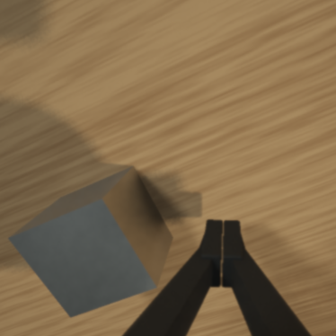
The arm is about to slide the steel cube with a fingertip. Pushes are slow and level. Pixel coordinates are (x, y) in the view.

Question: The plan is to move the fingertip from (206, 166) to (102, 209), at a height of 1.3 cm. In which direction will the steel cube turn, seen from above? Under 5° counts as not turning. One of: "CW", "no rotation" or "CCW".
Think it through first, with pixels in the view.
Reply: In the view, it goes mostly left.
The center of mass is at (103, 237). Projected to the push's height, it's at (108, 230).
The push's line passes above the center of mass.
Pushing left, above the center of mass, turns it counterclockwise.
Answer: CCW
